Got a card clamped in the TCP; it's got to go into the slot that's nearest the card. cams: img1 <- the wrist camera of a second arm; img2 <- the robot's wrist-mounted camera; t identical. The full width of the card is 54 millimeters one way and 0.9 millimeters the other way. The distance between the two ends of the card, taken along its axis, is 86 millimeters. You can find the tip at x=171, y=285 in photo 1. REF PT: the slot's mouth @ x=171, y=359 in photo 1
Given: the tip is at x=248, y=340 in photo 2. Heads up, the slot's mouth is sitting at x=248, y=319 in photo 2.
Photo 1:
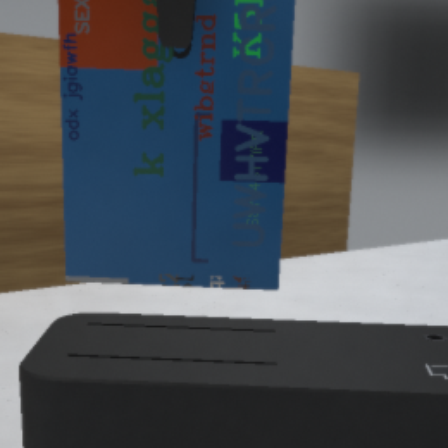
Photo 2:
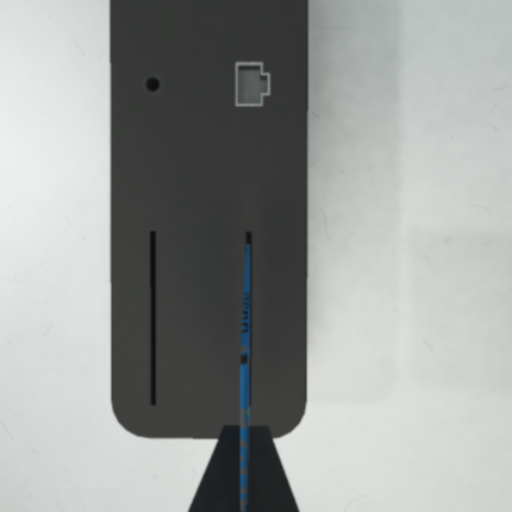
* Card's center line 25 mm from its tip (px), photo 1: x=173, y=185
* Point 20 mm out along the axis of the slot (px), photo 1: x=171, y=284
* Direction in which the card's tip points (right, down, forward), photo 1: [-0.03, 0.93, 0.37]
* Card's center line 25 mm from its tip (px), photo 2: x=247, y=375
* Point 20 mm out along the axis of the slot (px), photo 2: x=248, y=340
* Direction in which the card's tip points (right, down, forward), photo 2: [0.01, -0.01, 1.00]
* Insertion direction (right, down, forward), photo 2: [0.02, -0.02, 1.00]
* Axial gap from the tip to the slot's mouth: 19.6 mm
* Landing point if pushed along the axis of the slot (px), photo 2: x=248, y=318
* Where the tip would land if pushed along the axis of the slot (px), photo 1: x=171, y=359
